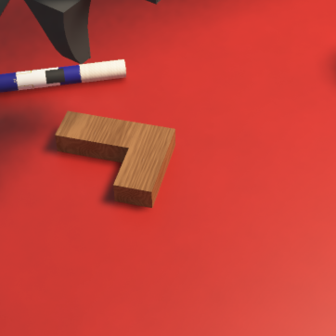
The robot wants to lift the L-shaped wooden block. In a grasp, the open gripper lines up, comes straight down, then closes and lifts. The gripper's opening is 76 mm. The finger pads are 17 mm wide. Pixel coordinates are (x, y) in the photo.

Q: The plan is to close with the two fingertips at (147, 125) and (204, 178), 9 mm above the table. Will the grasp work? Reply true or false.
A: false
